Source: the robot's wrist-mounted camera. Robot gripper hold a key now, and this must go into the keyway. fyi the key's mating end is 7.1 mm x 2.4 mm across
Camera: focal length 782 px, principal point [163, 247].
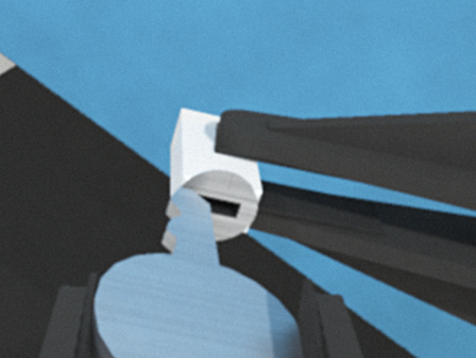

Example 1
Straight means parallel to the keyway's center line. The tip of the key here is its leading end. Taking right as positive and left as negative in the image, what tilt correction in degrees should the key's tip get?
2.5°
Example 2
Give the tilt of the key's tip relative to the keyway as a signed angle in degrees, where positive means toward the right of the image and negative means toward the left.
-2.5°
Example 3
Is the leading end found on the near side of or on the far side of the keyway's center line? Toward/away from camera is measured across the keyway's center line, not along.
Near side
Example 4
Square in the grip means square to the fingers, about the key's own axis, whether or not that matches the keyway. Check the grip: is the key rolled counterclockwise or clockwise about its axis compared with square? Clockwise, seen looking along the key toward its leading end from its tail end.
Clockwise
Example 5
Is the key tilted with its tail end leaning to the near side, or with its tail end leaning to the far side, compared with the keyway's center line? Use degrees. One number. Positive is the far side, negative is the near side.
0.8
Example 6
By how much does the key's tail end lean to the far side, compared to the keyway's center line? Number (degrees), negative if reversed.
0.8
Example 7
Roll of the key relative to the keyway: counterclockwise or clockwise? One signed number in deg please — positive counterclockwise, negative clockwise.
-3.1
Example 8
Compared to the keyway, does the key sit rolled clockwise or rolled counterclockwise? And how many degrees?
3.1 degrees clockwise
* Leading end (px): [183, 195]
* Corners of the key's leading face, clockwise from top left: [179, 187], [192, 190], [187, 203], [174, 200]
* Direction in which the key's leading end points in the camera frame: [-0.04, -0.59, 0.81]
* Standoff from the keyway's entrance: 2 mm
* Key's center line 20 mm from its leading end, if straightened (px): [185, 274]
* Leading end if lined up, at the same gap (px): [216, 212]
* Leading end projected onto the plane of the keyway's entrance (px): [183, 188]
